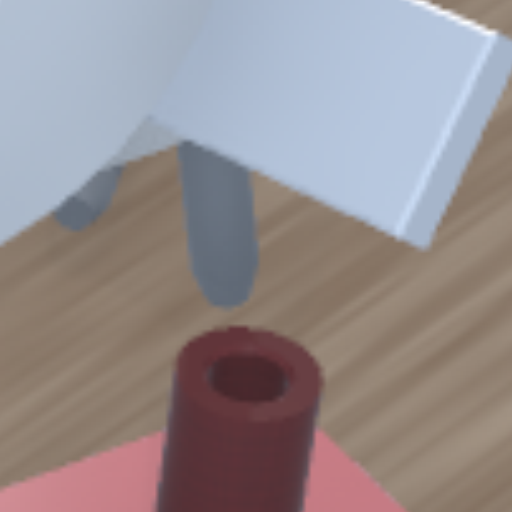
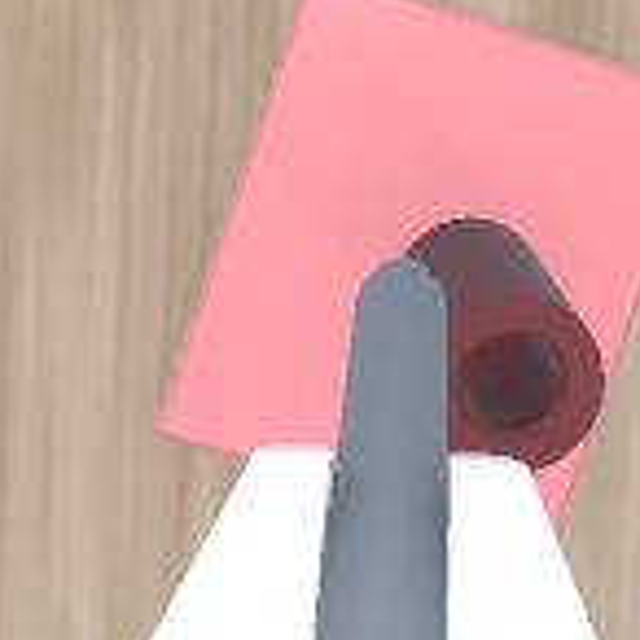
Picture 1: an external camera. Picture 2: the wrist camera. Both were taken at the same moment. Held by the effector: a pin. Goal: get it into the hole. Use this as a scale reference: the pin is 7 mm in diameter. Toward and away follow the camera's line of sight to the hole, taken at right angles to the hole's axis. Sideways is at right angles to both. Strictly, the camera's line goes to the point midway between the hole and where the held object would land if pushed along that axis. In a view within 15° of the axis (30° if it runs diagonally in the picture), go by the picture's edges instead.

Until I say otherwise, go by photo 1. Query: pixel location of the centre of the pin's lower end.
[227, 292]
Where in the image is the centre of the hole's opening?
[248, 373]
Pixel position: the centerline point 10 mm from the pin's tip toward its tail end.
[220, 220]
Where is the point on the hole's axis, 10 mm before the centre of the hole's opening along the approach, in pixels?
[260, 296]
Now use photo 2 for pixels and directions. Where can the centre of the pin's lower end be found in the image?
[402, 284]
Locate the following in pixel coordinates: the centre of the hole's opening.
[512, 384]
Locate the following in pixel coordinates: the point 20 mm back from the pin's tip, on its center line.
[394, 406]
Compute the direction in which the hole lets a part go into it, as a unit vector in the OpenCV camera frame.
[-0.13, -0.10, 0.99]
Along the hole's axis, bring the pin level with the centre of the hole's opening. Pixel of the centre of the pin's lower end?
[401, 282]
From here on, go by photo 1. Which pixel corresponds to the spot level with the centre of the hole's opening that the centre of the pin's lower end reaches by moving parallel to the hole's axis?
[227, 297]
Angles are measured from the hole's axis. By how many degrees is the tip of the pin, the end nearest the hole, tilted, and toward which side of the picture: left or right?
10° to the right
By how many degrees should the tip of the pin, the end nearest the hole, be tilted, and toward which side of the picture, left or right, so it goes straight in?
10° to the left
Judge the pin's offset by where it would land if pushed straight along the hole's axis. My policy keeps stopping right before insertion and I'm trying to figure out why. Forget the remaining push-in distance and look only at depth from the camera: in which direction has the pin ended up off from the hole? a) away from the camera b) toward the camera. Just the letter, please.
a
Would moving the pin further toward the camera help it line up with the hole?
Yes
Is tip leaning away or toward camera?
away
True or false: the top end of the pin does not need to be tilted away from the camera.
False
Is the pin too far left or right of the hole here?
left
